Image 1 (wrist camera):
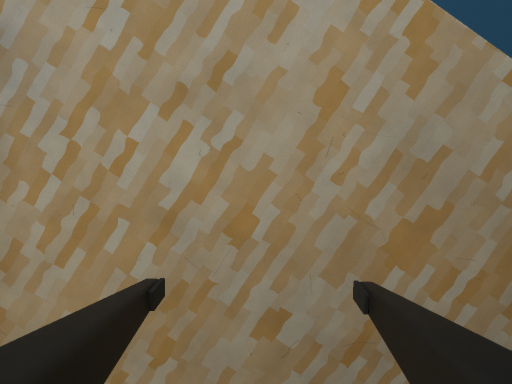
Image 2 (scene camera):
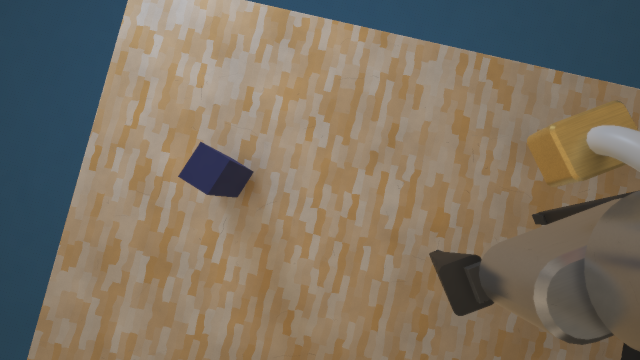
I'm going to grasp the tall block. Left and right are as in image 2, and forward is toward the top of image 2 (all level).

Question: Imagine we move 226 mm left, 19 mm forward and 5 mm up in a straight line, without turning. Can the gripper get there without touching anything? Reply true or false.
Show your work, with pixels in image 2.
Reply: Path of the gripper's tip: (486, 236) to (241, 216)
Height above the table: 75 mm to 80 mm
Nothing is in the way.
Answer: true
